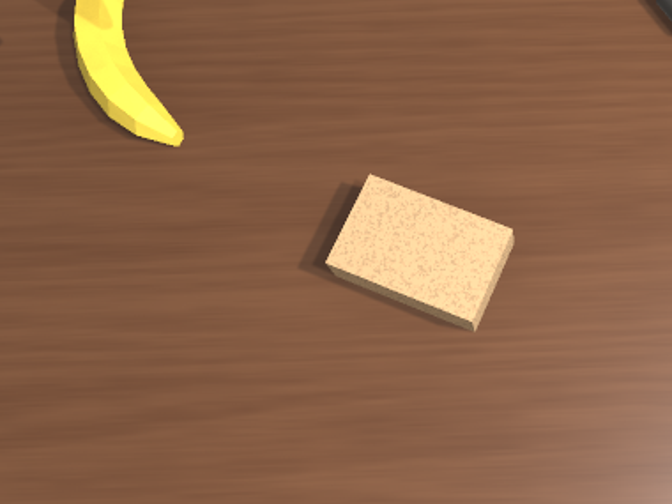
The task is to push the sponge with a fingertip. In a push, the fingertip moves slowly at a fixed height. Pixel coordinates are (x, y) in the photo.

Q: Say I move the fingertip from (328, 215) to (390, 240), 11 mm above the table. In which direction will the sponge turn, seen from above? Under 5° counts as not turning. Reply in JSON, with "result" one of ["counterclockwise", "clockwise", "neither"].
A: {"result": "neither"}
